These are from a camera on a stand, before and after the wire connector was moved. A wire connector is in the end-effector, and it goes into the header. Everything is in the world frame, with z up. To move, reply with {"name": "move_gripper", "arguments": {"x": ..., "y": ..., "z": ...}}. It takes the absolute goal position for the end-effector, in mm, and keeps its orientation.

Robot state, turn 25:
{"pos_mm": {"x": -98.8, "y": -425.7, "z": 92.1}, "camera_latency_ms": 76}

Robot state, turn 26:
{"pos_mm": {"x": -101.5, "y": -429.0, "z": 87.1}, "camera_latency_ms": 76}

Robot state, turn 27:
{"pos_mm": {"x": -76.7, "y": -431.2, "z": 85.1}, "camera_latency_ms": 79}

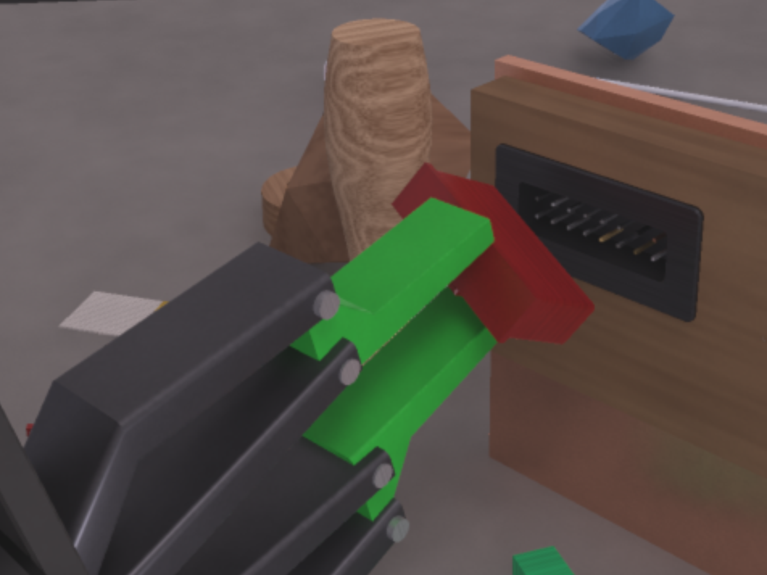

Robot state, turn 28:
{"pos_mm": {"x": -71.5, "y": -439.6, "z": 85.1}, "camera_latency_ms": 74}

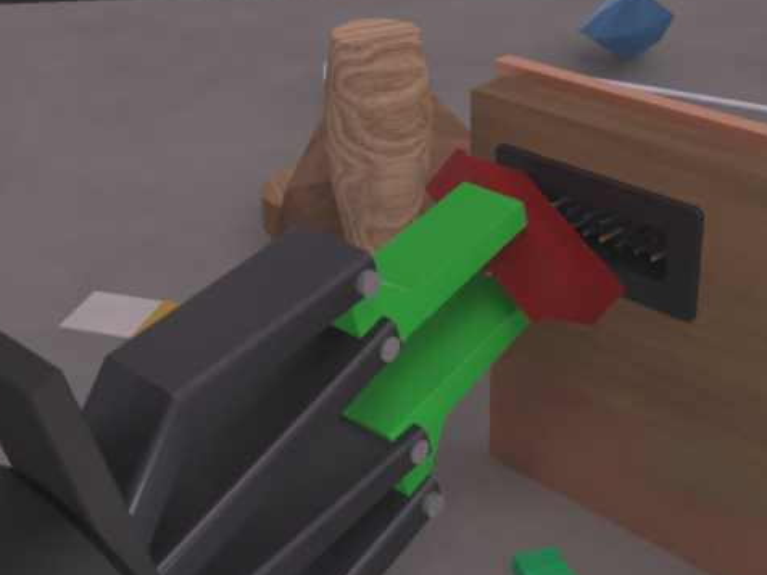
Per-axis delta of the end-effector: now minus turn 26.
{"x": 30.0, "y": -10.6, "z": -2.0}
